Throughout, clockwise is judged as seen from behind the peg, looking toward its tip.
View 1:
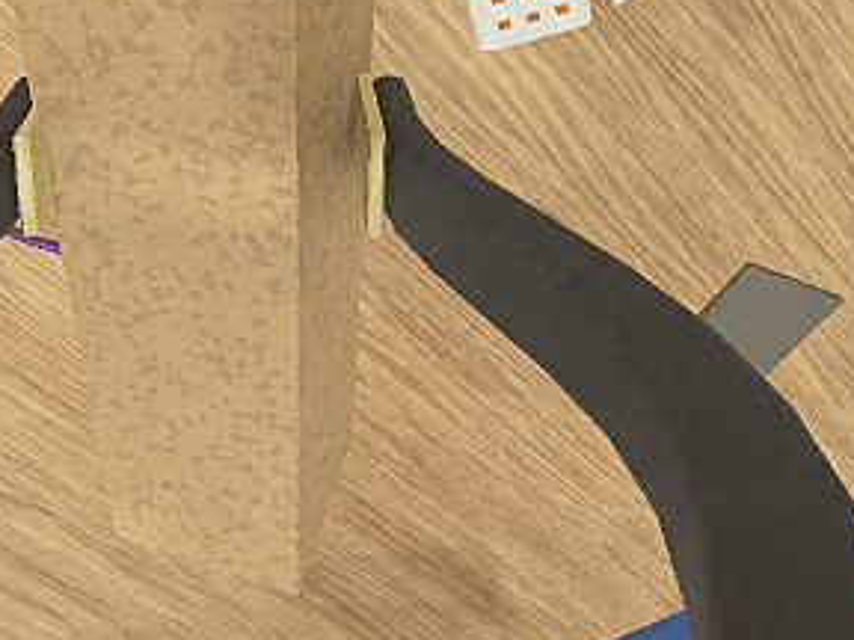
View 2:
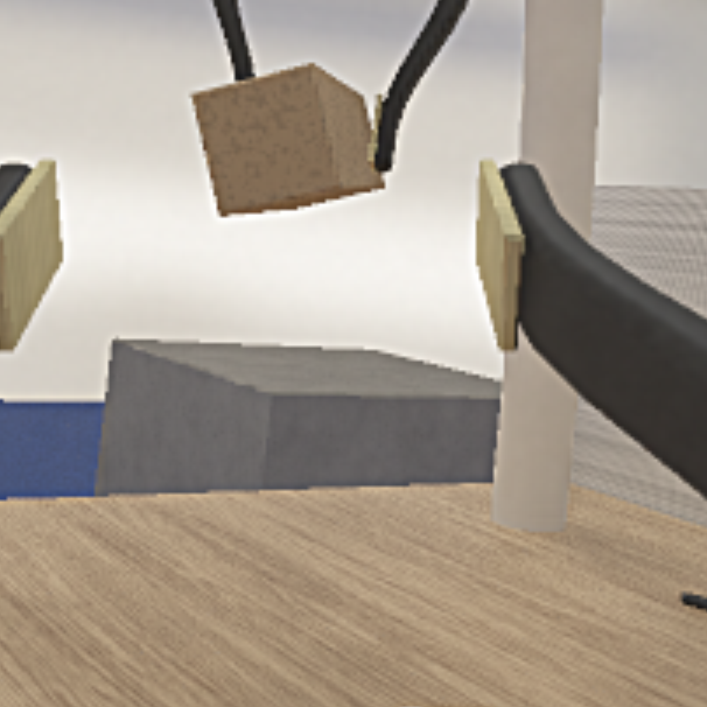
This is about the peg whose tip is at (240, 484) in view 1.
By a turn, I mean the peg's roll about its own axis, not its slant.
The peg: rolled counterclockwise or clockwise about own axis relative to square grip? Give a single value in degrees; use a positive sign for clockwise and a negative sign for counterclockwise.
19
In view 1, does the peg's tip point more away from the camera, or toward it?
away
